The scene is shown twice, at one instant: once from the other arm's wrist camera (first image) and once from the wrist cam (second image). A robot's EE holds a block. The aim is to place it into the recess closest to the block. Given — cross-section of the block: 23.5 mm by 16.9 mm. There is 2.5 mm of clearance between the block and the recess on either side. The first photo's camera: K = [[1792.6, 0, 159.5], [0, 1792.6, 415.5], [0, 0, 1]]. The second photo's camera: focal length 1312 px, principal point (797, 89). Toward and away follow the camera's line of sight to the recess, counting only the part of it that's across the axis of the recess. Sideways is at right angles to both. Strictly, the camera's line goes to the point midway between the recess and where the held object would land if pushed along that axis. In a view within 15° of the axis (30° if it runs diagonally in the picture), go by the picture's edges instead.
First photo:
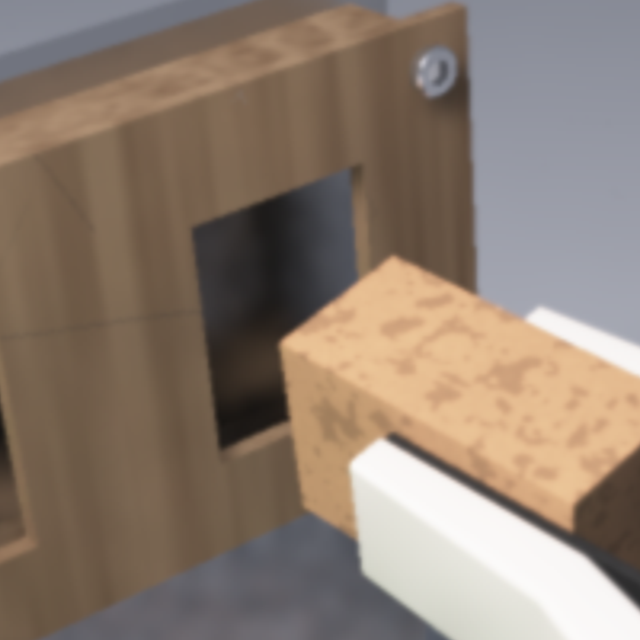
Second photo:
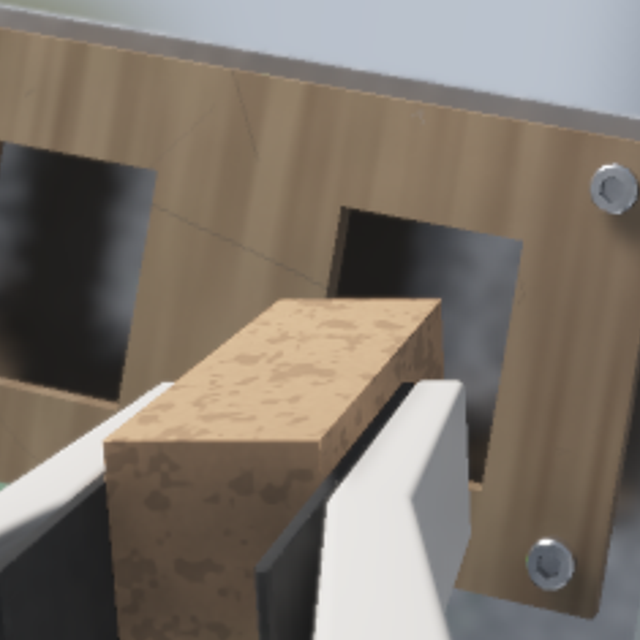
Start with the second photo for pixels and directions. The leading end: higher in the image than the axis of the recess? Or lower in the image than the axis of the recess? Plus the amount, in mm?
4 mm lower

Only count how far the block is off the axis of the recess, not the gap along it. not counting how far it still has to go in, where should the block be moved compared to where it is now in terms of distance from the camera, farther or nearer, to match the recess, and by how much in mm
nearer, 3 mm

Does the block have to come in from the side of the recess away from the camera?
Yes

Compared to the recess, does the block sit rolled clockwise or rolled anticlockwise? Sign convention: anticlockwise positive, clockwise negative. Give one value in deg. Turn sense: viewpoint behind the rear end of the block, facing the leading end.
9

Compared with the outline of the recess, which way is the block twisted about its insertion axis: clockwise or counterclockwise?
It's twisted counterclockwise.

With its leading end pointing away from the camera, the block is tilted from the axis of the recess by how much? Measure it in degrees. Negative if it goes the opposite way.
4

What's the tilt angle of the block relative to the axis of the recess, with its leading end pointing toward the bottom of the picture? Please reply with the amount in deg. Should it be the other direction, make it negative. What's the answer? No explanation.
-12
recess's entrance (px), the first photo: (290, 315)
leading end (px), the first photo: (347, 383)
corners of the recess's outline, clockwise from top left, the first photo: (191, 227), (362, 162), (379, 394), (220, 464)
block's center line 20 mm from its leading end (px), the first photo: (496, 466)
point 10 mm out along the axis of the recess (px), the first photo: (347, 347)
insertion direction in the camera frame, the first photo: [-0.53, -0.37, 0.76]
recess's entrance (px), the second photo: (410, 347)
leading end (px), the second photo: (365, 406)
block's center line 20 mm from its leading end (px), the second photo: (295, 491)
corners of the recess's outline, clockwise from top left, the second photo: (341, 205), (523, 240), (481, 491), (299, 451)
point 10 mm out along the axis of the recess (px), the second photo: (369, 363)
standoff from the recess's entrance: 9 mm
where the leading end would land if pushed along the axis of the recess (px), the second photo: (404, 388)
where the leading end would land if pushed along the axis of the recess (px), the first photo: (295, 353)

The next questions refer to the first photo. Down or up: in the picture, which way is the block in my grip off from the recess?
down
